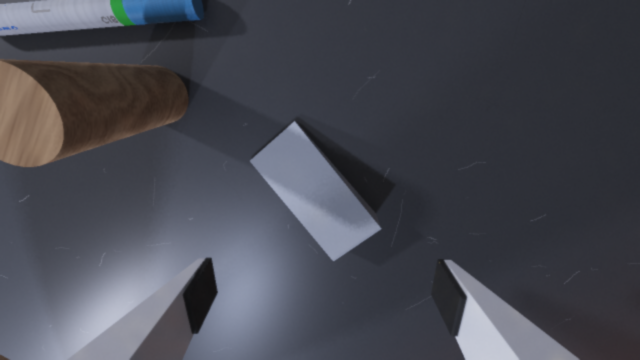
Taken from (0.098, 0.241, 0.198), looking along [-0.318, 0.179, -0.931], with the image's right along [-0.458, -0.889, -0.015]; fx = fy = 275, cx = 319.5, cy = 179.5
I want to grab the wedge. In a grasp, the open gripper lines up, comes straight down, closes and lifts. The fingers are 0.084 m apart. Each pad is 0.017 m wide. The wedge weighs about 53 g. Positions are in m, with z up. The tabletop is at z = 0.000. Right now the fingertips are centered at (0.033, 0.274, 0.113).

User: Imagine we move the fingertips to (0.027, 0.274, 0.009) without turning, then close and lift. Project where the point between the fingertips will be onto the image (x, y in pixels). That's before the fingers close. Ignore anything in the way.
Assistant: (328, 185)

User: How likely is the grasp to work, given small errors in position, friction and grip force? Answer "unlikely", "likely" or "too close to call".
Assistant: unlikely

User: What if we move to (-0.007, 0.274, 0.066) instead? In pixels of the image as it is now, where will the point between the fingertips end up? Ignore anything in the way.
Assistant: (355, 270)

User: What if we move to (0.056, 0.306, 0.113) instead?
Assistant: (222, 262)
